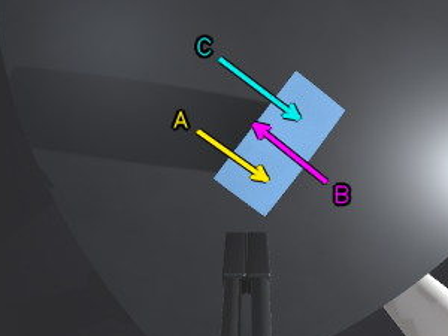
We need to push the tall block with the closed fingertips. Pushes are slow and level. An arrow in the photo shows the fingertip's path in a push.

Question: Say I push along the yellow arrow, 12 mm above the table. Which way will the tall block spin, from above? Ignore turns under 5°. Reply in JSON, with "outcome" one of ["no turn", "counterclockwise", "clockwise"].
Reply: {"outcome": "counterclockwise"}
